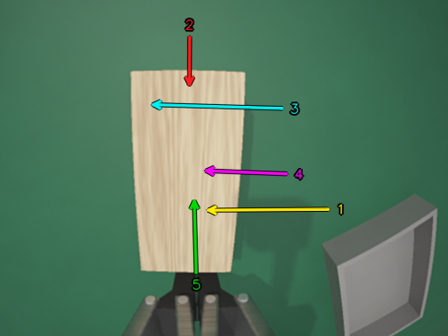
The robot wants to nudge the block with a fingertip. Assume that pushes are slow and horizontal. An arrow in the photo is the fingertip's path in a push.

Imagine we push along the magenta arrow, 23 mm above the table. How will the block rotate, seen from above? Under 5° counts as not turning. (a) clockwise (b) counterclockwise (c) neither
c
